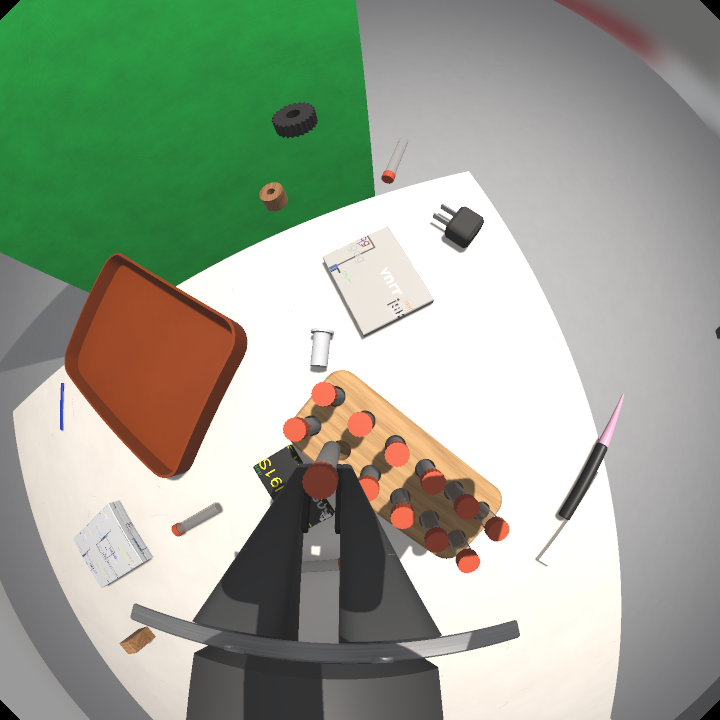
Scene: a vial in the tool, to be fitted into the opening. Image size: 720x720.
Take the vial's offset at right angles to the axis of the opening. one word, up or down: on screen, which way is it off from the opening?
up
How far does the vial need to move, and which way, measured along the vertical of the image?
3.1 mm toward the bottom
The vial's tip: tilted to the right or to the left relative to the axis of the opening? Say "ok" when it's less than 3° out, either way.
Left
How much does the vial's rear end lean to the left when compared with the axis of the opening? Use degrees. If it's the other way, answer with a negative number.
-6
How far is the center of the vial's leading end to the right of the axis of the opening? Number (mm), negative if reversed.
-2.1
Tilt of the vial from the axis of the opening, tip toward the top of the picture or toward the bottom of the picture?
Up
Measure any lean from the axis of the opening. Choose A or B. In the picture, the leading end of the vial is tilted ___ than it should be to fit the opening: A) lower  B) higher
B
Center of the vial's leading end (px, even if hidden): [331, 449]
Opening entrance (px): [340, 450]
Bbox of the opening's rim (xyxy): [330, 440, 351, 460]
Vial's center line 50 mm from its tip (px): [322, 474]
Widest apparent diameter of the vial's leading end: 16 px
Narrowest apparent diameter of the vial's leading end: 16 px
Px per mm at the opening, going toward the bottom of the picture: 1.7
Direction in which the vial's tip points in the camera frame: [-0.02, 0.10, 0.99]
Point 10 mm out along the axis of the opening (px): [337, 453]
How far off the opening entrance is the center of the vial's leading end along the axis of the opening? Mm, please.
Unclear from nearly end-on: roughly 7 to 26 mm. A side view would help.
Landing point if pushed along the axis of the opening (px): [337, 445]
